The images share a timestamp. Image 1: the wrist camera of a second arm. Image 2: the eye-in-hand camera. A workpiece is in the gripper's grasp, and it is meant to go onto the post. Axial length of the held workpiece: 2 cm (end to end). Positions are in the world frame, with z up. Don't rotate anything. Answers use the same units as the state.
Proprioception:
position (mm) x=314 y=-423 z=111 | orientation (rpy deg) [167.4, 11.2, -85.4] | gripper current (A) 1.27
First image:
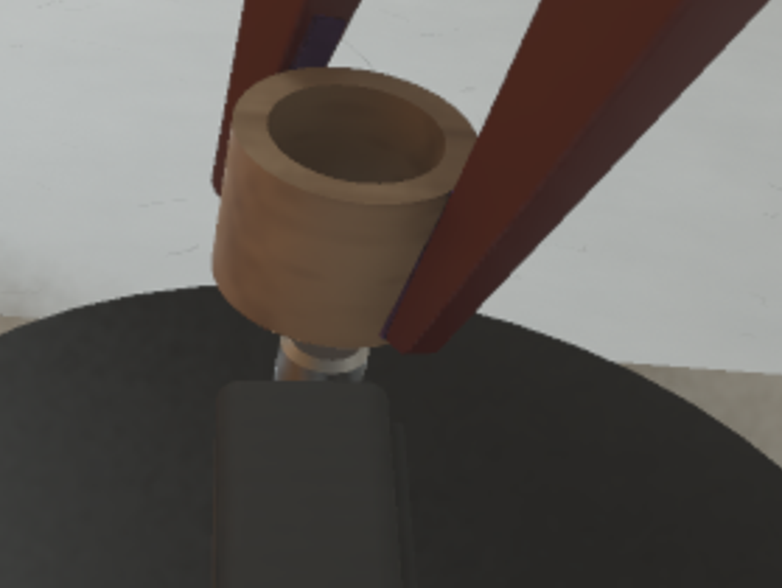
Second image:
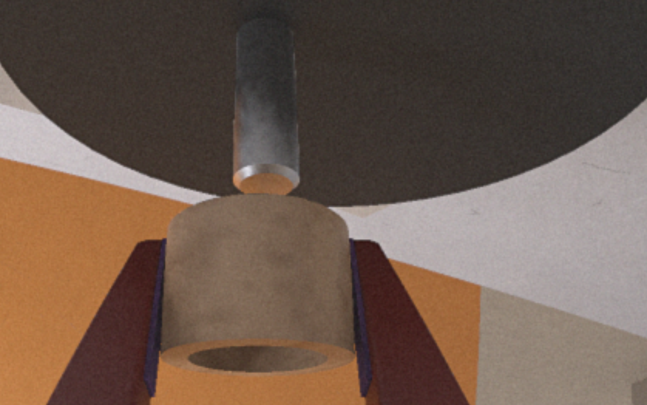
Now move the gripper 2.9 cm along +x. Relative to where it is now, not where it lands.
x=29 y=0 z=0
